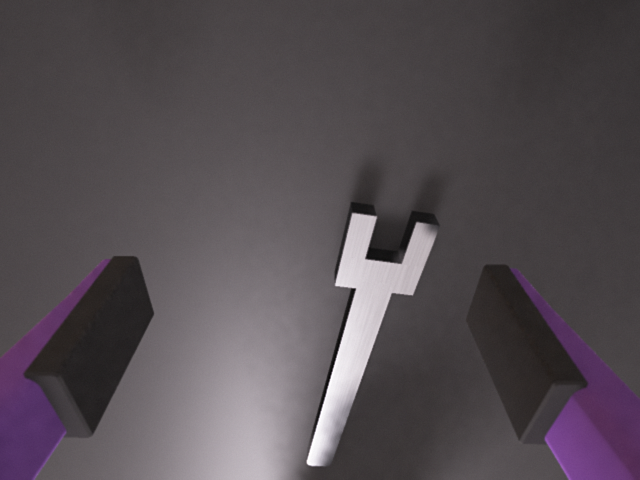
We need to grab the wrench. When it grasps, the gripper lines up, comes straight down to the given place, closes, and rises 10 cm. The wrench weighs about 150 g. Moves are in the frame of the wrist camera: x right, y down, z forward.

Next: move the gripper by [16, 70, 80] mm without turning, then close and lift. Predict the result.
It's held firmly, and lifts cleanly.
